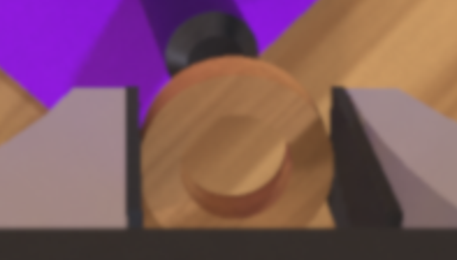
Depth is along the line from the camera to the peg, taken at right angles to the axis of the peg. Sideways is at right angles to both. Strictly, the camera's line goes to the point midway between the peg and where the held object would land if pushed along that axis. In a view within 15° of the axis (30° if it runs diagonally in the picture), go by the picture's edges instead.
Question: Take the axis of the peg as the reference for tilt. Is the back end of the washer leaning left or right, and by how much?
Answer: Left, 4°
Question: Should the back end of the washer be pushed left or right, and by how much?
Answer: Right, 4°
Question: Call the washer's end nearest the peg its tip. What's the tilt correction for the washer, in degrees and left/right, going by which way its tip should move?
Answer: 4° left
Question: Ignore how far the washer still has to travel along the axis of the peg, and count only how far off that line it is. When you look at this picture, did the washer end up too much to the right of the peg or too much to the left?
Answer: left
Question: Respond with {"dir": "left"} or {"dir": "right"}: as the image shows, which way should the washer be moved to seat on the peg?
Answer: {"dir": "right"}
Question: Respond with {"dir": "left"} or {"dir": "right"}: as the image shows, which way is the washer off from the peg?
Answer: {"dir": "left"}
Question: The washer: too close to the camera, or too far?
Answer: Too far
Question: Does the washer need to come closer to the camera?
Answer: Yes.
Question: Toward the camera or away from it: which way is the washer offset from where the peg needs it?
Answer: Away
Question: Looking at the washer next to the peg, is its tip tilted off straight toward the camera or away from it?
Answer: Its tip is tilted off away from the camera.
